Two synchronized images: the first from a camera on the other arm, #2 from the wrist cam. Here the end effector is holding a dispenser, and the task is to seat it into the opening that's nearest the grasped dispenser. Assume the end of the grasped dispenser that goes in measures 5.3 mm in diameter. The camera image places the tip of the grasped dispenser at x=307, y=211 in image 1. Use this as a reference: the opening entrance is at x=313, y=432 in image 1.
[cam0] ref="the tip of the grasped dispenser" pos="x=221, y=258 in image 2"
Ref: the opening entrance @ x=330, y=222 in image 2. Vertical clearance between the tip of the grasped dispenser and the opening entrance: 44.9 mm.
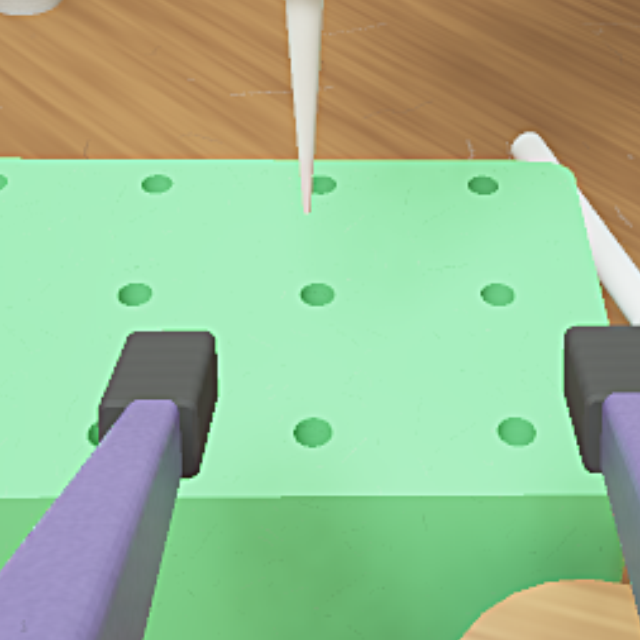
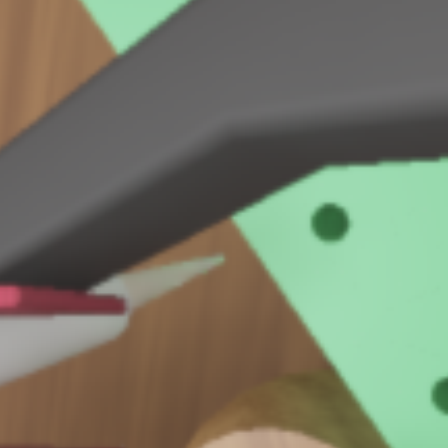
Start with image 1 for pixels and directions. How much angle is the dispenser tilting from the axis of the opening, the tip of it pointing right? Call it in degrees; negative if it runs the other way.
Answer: 0
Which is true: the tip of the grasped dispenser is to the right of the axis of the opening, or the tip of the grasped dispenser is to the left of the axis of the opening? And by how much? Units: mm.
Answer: 1 mm left
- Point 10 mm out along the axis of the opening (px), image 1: x=312, y=387
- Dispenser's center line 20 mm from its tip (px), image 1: x=305, y=93
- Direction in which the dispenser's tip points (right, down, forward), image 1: [-0.03, 0.84, 0.55]
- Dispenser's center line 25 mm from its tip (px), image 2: x=143, y=286
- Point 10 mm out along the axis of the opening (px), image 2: x=309, y=230
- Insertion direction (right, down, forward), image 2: [0.52, -0.20, 0.83]
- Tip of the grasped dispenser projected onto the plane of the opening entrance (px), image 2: x=328, y=220
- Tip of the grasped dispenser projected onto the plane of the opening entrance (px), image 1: x=309, y=432
